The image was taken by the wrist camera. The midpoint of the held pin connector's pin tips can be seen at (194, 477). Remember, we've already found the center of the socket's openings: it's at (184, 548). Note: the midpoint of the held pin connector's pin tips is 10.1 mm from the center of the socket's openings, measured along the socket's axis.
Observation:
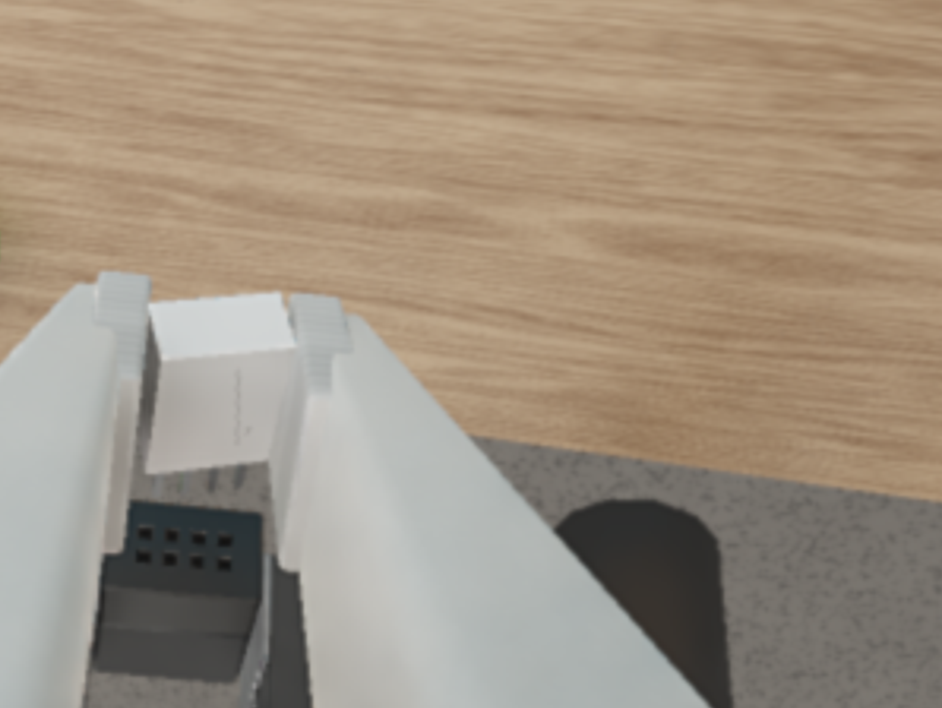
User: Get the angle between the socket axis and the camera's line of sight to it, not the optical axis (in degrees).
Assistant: 31°
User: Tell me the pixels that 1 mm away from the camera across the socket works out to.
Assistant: 6.7
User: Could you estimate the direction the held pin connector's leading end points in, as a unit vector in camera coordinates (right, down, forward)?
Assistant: [-0.14, 0.65, 0.74]
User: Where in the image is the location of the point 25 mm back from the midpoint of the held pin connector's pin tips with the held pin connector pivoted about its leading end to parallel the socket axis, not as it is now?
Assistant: (217, 352)
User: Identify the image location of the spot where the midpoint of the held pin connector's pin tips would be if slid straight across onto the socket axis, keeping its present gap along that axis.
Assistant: (192, 506)
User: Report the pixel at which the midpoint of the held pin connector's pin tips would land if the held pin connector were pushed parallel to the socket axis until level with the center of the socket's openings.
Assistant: (186, 520)
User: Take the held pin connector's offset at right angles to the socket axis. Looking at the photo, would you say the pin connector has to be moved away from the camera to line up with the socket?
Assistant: No
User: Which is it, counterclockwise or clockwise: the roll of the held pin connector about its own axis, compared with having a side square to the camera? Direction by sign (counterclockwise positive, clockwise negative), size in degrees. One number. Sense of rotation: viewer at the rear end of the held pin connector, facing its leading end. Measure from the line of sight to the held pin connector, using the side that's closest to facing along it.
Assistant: 21
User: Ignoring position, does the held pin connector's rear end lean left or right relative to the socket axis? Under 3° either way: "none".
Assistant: none
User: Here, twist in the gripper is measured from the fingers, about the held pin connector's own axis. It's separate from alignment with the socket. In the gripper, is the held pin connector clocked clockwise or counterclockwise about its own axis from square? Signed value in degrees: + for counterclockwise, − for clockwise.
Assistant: 15
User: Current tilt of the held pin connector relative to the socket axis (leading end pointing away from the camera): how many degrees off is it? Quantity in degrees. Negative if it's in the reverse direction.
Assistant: 0
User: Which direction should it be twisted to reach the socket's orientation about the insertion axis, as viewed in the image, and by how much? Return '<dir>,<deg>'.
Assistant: clockwise,15
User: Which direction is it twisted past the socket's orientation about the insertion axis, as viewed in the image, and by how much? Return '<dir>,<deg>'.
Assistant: counterclockwise,15
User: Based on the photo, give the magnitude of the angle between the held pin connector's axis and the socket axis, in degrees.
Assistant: 0°
